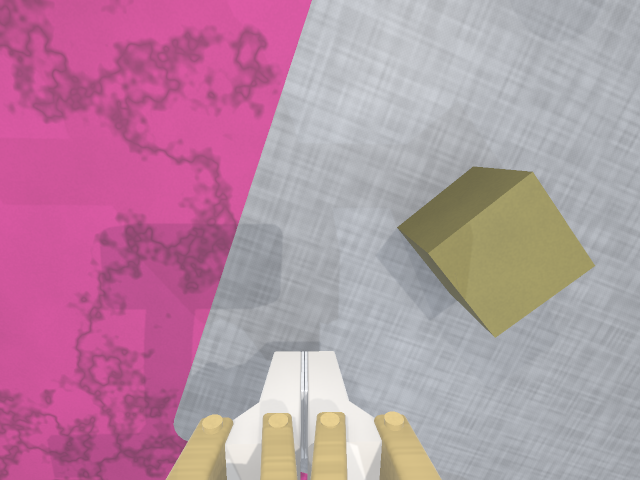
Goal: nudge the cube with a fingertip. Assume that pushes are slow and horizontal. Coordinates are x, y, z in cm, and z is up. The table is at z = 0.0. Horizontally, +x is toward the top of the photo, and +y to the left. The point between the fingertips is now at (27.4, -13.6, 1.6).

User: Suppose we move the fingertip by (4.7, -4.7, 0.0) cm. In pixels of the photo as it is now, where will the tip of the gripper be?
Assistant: (454, 244)

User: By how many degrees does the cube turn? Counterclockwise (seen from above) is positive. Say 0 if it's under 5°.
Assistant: -36
